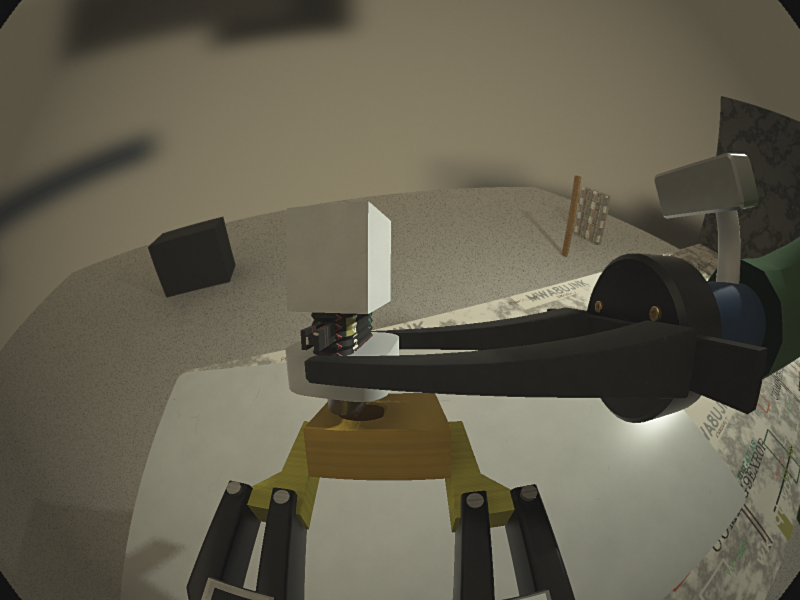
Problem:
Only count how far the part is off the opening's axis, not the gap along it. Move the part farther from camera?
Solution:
No
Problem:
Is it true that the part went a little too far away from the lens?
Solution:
Yes
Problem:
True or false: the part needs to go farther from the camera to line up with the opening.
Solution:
False
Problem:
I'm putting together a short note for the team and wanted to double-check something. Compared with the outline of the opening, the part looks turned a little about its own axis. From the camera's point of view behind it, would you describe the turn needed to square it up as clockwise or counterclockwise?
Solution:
Counterclockwise
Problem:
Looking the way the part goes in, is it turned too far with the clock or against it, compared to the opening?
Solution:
With it
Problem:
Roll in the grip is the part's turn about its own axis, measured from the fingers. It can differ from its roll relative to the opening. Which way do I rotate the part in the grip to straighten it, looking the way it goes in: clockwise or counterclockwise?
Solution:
counterclockwise
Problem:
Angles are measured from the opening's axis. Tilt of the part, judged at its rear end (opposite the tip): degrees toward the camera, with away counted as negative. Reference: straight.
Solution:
9°
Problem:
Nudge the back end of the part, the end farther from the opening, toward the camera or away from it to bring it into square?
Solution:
Away from it
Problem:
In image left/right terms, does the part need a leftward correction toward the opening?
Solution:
No
